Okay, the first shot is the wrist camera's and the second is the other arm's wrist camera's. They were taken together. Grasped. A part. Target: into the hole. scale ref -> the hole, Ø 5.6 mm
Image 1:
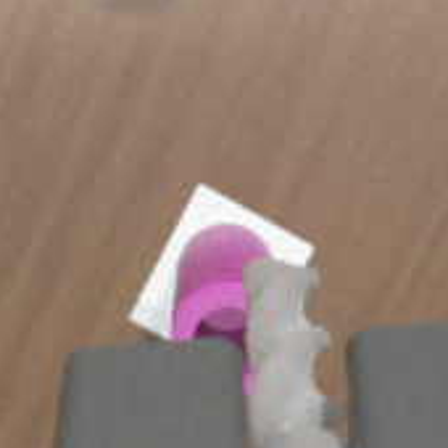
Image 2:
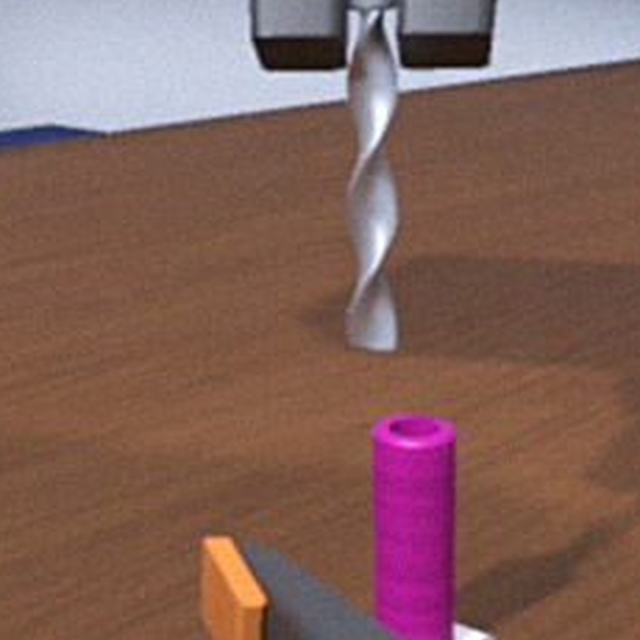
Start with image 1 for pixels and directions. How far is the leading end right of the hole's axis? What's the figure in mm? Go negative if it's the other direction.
3.7
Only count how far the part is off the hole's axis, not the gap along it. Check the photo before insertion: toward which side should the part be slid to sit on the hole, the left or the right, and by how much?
The left, 3.7 mm
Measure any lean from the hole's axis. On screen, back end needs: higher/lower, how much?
Higher, 4°
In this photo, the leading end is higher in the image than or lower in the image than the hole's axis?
higher
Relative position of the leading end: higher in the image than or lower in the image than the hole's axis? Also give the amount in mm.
7.5 mm higher
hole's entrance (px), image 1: (228, 343)
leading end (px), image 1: (281, 277)
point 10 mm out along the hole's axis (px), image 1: (229, 376)
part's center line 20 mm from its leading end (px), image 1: (291, 370)
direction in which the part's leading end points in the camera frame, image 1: [-0.05, -0.46, 0.89]
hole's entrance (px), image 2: (414, 427)
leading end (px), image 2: (371, 345)
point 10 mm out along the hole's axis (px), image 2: (413, 344)
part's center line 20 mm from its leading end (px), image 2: (371, 162)
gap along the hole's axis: 12.3 mm
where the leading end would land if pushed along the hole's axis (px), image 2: (372, 451)
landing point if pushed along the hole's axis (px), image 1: (275, 243)
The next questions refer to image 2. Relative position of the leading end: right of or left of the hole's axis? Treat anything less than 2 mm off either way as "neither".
left
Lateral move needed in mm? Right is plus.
4.5 mm
